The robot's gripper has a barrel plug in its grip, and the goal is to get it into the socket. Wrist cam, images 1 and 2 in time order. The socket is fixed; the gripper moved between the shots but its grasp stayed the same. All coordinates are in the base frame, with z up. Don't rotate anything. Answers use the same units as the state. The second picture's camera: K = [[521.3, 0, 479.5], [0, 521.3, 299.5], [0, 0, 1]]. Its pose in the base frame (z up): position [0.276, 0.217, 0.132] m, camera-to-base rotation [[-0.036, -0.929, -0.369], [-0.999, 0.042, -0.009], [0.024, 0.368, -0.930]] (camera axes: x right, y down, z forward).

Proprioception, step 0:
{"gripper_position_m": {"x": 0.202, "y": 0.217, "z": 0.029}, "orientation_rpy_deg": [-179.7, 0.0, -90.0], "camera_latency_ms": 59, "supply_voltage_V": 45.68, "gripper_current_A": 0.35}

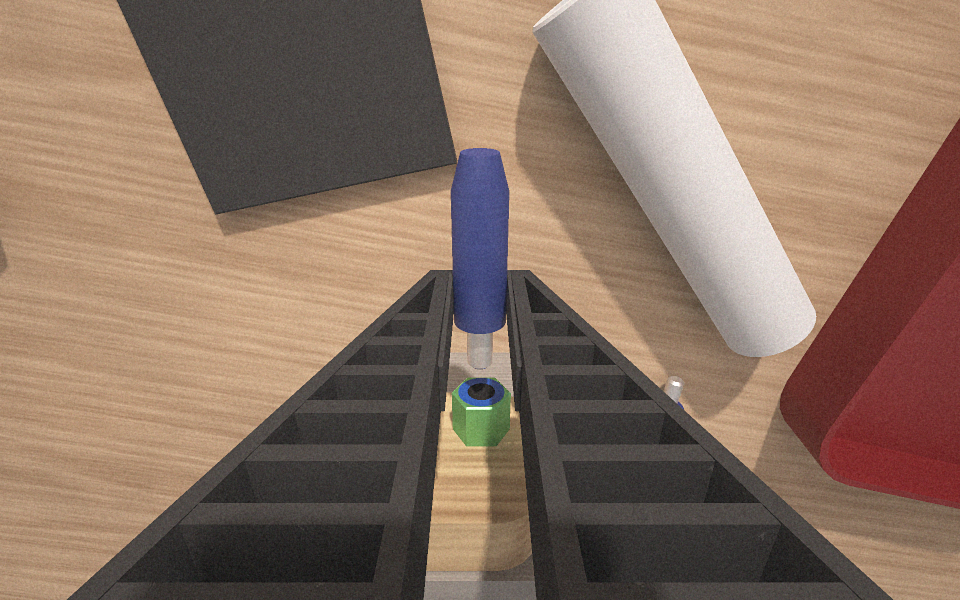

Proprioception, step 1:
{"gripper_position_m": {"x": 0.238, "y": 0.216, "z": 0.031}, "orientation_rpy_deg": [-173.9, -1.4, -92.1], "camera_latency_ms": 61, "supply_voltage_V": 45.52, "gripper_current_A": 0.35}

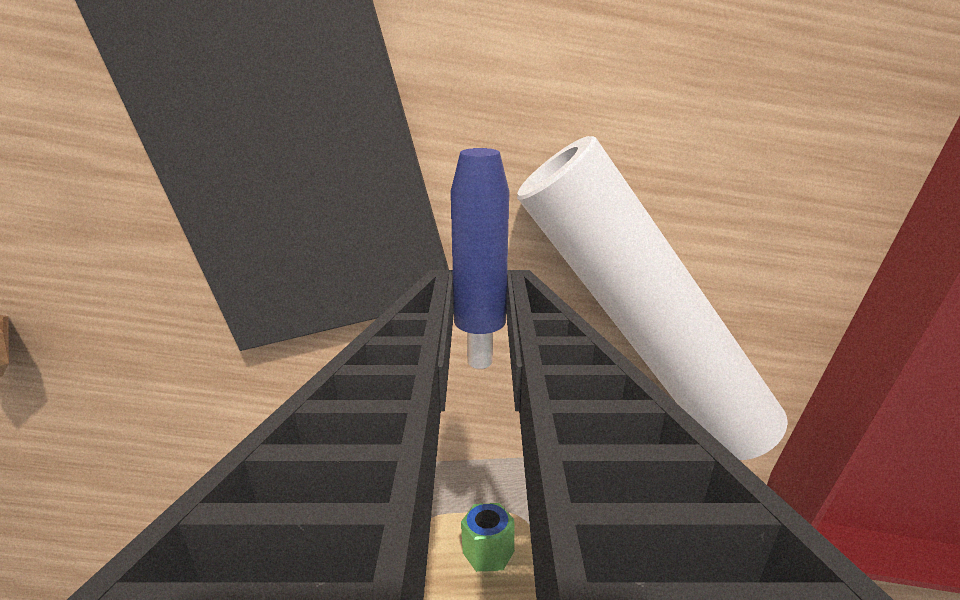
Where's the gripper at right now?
{"x": 0.238, "y": 0.216, "z": 0.031}
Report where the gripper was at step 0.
{"x": 0.202, "y": 0.217, "z": 0.029}
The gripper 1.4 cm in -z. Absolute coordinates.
{"x": 0.238, "y": 0.216, "z": 0.017}
